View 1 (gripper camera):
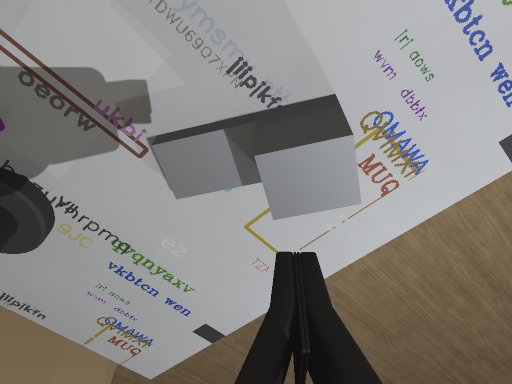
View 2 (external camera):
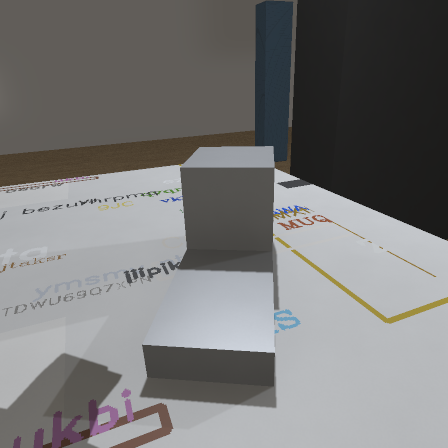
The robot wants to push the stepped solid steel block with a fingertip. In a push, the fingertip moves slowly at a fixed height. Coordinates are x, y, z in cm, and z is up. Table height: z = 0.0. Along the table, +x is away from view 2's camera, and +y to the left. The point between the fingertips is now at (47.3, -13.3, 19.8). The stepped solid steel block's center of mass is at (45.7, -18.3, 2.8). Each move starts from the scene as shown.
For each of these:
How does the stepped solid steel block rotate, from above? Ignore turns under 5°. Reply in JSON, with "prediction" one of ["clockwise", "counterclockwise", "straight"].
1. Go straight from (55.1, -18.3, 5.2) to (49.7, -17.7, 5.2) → {"prediction": "straight"}
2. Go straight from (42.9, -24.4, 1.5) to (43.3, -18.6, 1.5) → {"prediction": "clockwise"}
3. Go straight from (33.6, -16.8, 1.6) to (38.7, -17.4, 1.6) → {"prediction": "straight"}
